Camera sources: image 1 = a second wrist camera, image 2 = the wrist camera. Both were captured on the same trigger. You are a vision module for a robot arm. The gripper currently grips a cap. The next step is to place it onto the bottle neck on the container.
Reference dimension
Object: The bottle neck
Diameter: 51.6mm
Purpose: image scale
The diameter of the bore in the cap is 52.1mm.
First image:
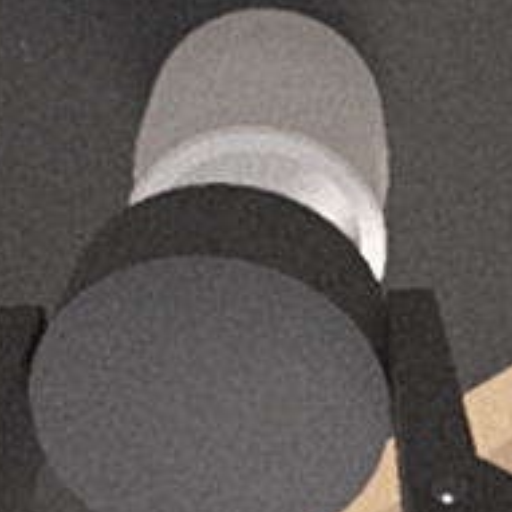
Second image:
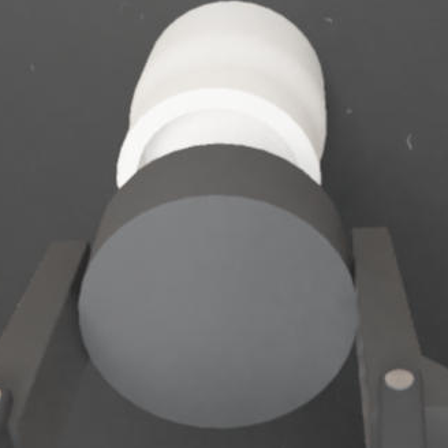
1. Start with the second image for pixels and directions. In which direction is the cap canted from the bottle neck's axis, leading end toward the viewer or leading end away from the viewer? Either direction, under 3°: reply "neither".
neither
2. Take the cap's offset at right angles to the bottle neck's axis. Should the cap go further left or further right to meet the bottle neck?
left
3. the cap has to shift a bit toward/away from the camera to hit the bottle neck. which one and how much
toward, 1 mm
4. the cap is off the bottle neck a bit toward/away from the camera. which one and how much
away, 1 mm
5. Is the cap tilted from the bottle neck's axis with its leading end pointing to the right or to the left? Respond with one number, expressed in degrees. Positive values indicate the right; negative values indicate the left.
-2
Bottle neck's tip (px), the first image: [254, 251]
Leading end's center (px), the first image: [227, 329]
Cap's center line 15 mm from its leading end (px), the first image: [217, 377]
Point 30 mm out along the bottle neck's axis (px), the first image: [246, 329]
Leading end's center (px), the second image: [223, 257]
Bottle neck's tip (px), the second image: [219, 186]
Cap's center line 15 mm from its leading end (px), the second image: [221, 292]
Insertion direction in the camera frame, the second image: [-0.02, -0.50, 0.87]
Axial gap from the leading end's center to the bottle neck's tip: 3.3 cm
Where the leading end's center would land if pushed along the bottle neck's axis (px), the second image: [231, 191]
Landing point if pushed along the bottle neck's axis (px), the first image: [238, 244]
